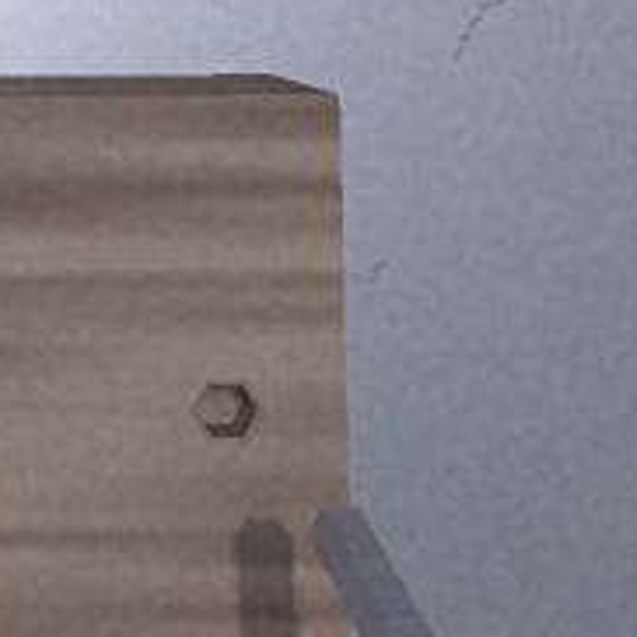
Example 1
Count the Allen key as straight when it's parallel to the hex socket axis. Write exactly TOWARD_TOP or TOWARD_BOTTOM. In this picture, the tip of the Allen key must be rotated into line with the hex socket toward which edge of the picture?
TOWARD_BOTTOM
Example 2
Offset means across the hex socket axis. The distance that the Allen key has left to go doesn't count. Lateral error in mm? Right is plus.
2.6 mm
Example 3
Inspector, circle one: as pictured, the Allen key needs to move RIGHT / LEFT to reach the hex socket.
Left
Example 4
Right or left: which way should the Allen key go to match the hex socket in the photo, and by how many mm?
Left, 2.6 mm
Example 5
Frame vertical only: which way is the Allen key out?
Toward the bottom
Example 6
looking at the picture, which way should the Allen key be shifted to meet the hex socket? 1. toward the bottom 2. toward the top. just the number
2
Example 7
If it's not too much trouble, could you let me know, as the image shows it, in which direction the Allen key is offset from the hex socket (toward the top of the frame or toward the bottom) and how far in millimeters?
Toward the bottom of the frame, 2.9 mm
